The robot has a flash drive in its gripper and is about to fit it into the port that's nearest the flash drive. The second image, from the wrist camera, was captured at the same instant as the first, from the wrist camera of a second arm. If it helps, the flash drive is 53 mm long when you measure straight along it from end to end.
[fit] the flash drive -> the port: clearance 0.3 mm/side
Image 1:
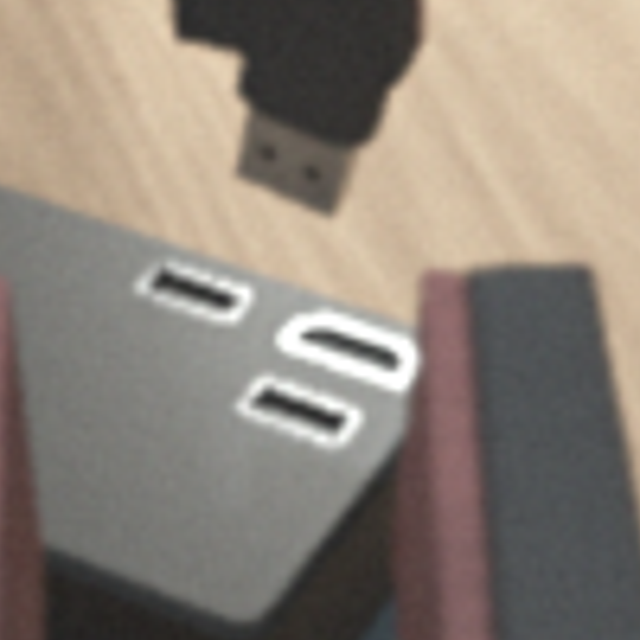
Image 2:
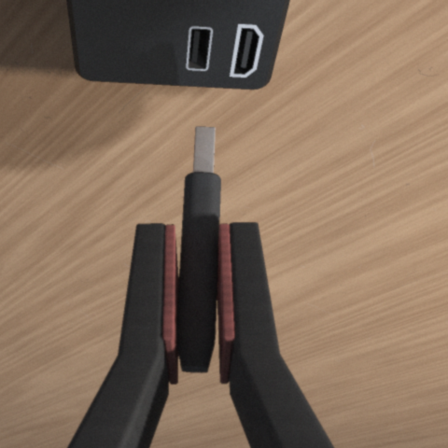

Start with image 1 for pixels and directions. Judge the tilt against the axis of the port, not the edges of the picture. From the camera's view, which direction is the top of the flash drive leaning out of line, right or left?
Right
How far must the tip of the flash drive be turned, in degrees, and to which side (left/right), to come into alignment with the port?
11 degrees, right
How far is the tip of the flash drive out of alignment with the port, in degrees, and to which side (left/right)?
11 degrees, left
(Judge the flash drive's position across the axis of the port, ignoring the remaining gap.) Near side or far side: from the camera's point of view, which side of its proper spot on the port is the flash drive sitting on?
Far side
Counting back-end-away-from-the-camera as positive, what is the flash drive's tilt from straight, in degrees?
-9 degrees
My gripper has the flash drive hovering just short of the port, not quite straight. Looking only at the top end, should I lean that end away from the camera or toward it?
Away from the camera.
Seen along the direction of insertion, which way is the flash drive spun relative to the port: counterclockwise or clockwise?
It's spun counterclockwise.
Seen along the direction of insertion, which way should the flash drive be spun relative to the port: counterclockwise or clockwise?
It should be spun clockwise.
